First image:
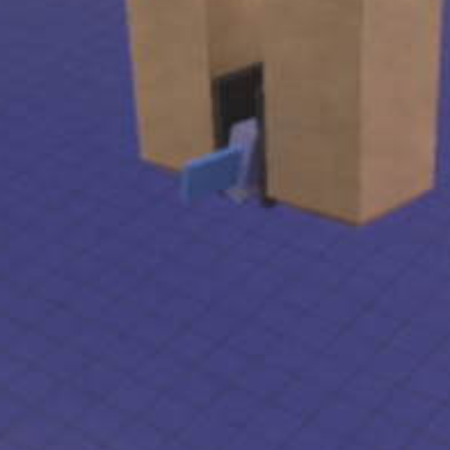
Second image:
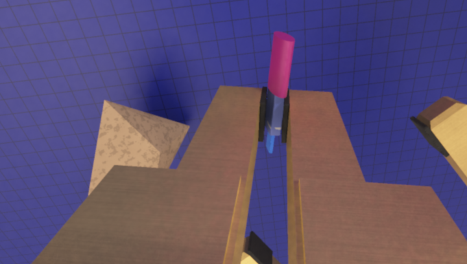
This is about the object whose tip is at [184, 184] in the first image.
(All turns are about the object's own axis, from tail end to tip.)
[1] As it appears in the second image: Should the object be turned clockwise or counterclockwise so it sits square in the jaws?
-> Clockwise
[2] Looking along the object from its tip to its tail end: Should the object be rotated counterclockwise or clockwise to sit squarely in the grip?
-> Counterclockwise
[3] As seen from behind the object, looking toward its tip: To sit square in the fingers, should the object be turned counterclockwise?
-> No
